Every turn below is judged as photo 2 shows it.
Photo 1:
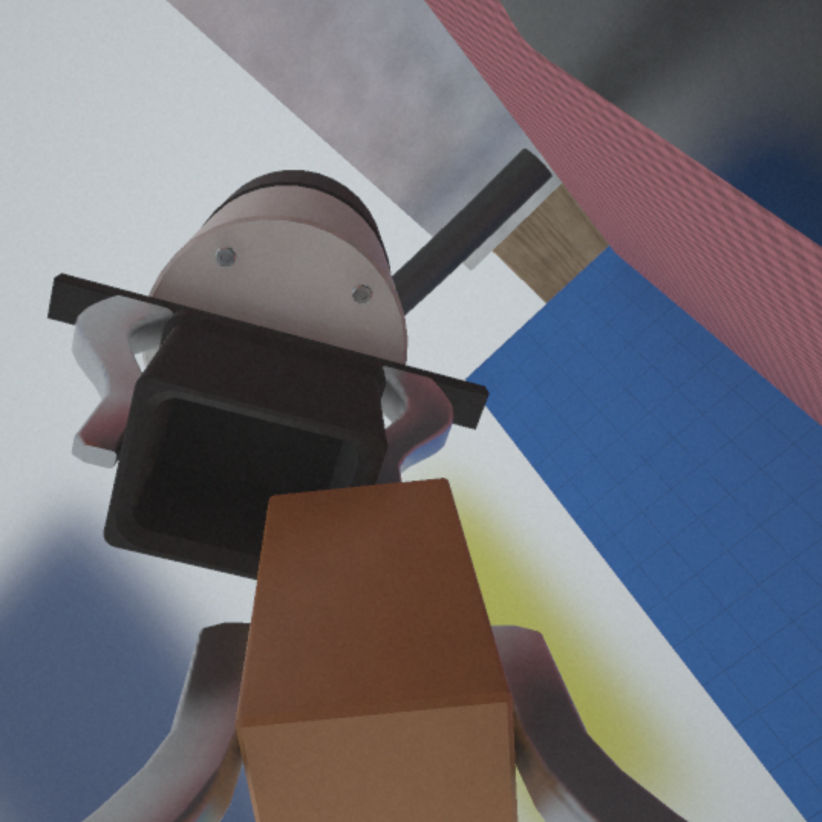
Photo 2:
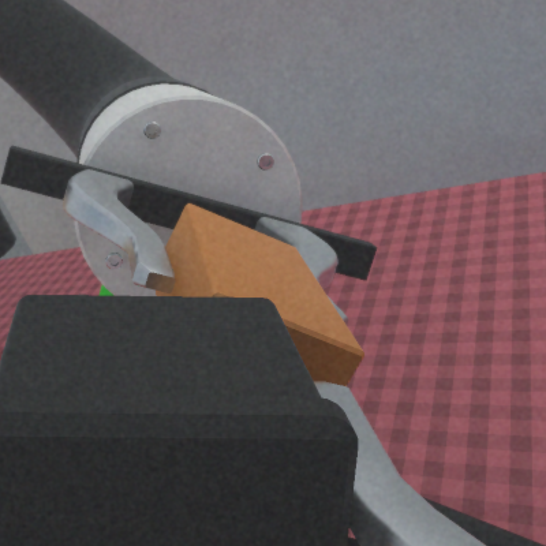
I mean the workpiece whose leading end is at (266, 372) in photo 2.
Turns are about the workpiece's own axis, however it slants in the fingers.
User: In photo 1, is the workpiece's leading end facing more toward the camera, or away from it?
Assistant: Away

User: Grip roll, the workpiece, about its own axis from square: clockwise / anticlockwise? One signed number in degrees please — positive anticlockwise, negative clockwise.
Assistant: -8
